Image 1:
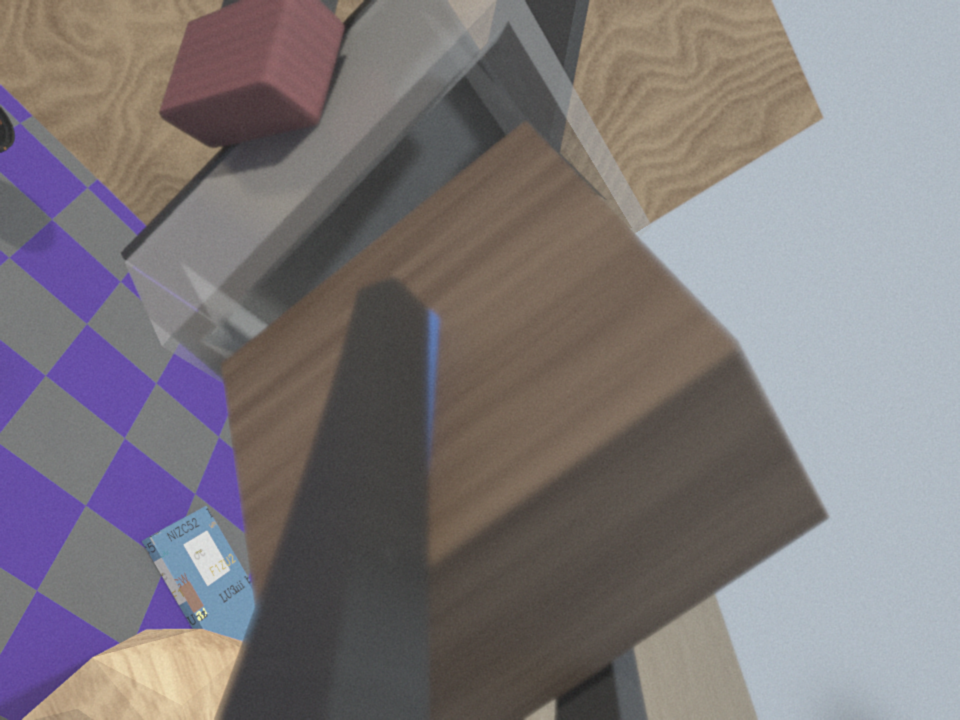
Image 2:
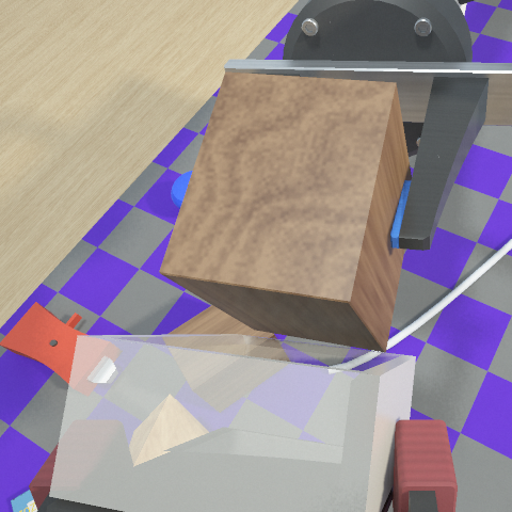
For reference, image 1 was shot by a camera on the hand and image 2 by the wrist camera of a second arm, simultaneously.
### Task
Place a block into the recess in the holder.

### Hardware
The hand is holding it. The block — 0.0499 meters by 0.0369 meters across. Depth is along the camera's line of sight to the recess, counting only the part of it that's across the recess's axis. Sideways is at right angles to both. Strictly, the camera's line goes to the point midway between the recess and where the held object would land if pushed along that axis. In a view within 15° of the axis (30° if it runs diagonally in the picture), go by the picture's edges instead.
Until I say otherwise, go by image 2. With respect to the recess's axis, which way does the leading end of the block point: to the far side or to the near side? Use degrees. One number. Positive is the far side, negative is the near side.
-10
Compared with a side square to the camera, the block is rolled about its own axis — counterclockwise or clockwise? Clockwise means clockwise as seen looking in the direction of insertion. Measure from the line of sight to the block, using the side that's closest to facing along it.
clockwise
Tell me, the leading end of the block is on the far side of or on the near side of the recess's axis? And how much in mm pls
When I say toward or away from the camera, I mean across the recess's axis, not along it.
far side, 5.3 mm
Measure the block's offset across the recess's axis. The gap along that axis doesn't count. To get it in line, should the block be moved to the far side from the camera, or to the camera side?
To the camera side, 5.3 mm.
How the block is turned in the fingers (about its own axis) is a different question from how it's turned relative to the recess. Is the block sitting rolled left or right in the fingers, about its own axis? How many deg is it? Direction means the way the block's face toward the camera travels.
0 degrees
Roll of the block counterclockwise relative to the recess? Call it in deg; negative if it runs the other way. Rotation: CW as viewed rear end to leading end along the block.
-1
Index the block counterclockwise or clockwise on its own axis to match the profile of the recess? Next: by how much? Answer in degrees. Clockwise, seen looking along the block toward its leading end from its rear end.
counterclockwise, 1 degree
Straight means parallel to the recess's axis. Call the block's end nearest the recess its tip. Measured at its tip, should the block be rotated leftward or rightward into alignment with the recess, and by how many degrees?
Rightward, 6°
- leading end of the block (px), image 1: (446, 325)
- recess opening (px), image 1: (445, 276)
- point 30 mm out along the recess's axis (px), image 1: (565, 383)
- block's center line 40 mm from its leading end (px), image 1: (559, 546)
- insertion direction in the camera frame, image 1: [-0.51, -0.50, 0.70]
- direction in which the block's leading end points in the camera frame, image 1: [-0.33, -0.61, 0.72]
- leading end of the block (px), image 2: (290, 319)
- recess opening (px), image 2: (285, 348)
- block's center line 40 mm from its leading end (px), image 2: (329, 161)
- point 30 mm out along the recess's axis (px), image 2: (304, 209)
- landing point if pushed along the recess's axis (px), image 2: (287, 346)
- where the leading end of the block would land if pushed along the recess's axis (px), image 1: (426, 306)
